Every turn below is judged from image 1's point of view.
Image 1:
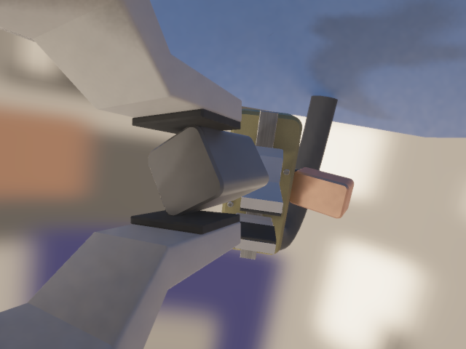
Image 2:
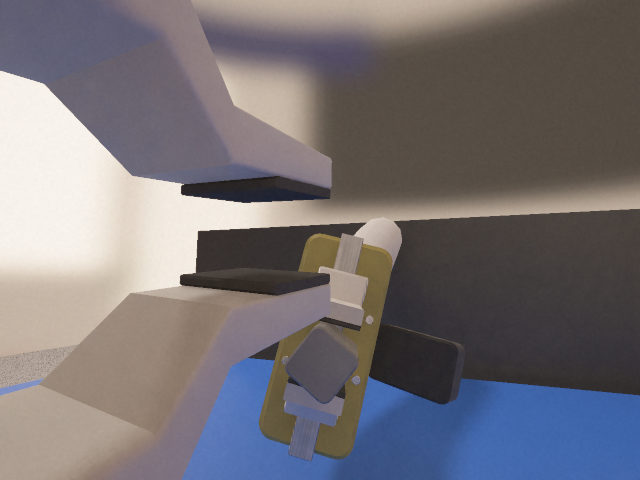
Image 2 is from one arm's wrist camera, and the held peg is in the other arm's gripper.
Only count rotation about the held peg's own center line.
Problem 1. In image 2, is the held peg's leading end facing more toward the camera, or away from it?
Toward
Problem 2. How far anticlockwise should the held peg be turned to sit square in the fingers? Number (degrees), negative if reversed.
-25
